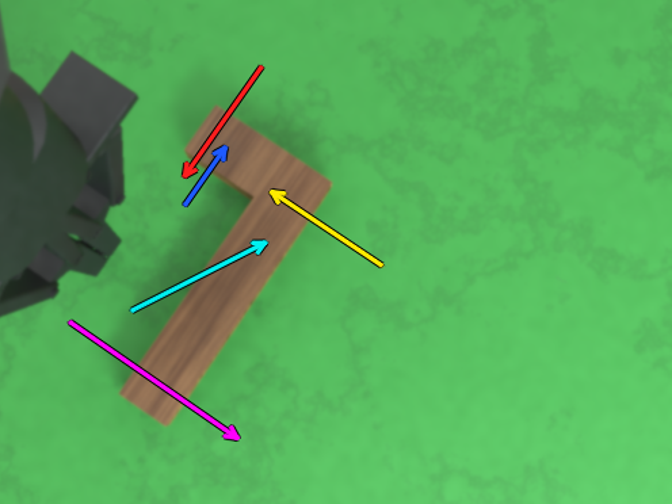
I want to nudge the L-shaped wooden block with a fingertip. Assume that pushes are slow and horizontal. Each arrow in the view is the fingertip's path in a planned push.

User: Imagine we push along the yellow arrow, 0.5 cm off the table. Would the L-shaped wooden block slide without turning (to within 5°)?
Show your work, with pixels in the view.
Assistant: The push goes from [381, 265] to [272, 192].
In the view, it goes mostly left.
The center of mass is at [229, 257].
The push's line passes above the center of mass.
Pushing left, above the center of mass, turns it counterclockwise.
Answer: No.
